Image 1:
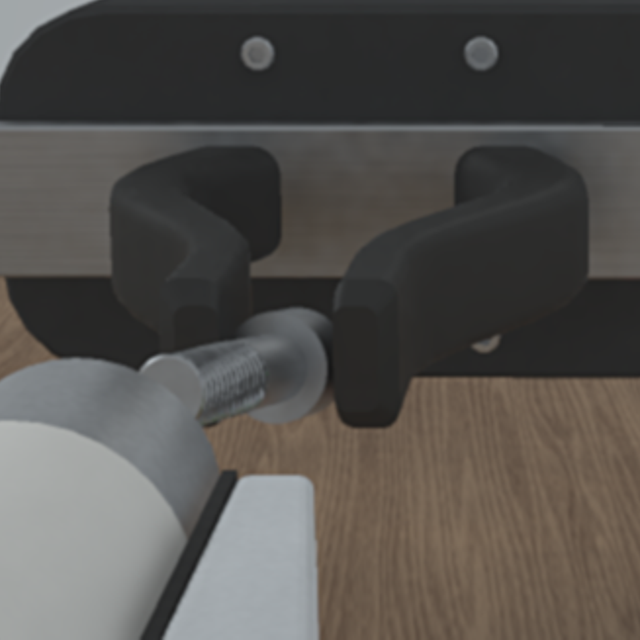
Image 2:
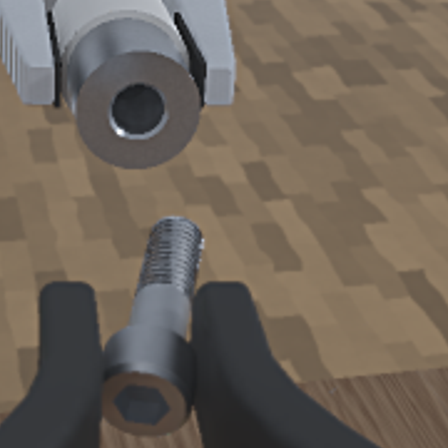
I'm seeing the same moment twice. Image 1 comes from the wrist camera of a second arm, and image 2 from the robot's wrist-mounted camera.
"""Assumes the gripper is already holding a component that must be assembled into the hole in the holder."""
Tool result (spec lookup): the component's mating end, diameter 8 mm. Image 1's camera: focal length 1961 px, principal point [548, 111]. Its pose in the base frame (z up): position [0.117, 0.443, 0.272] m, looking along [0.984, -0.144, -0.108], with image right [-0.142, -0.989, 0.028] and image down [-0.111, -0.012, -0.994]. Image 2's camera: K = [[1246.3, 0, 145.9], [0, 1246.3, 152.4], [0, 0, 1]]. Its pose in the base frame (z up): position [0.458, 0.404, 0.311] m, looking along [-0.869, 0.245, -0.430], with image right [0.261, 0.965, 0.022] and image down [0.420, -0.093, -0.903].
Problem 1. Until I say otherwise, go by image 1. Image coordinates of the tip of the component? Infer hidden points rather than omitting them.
[168, 394]

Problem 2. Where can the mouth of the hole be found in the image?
[81, 493]

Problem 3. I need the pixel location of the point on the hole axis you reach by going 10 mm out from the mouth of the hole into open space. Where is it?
[108, 451]

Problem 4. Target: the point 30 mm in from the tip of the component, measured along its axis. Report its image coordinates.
[285, 365]

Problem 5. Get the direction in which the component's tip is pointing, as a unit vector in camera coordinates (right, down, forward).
[-0.26, -0.03, -0.97]

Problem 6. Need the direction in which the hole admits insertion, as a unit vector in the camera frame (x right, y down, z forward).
[0.01, 0.16, -0.99]

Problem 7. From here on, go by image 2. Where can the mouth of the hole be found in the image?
[138, 111]

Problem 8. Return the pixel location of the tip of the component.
[176, 236]

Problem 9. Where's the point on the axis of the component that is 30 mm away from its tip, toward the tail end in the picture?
[146, 379]

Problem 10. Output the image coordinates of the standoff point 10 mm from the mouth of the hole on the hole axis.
[146, 132]

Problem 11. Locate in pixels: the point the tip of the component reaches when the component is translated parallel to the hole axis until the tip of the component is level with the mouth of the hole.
[141, 135]

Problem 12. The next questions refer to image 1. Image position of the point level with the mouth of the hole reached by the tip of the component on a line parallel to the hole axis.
[75, 547]

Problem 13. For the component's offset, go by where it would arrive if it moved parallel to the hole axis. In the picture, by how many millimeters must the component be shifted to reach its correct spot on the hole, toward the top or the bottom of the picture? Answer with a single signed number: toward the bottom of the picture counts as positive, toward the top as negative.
-4.4 mm

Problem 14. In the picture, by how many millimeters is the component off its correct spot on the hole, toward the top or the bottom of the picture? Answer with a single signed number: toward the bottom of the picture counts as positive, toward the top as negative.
+4.4 mm

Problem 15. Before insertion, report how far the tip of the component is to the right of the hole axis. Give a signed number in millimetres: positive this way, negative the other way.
-0.6

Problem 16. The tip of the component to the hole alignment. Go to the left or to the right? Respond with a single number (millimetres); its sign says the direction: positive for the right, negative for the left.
0.6

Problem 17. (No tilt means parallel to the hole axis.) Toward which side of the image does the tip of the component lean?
Left

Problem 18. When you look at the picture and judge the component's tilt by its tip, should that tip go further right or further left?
The tip should go further right.

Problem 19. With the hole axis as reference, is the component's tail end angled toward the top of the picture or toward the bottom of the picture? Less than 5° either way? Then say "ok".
Down
